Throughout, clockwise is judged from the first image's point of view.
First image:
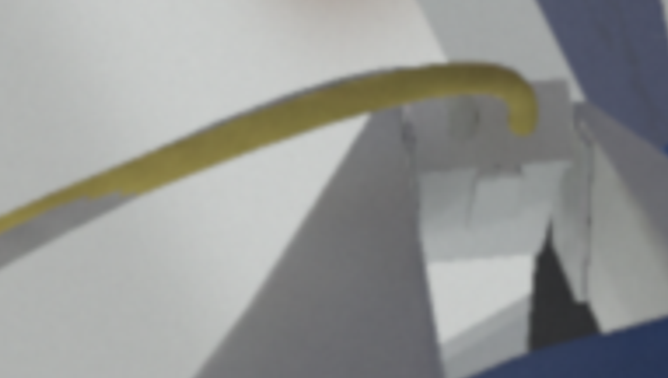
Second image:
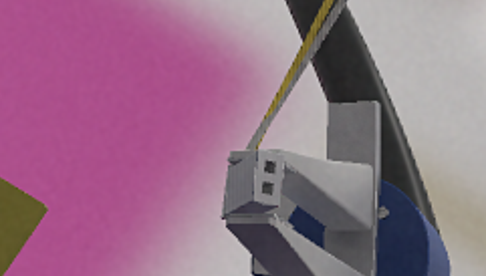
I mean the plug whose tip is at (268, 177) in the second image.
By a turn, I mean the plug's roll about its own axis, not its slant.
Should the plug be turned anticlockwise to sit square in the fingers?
No

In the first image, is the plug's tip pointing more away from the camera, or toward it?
Away
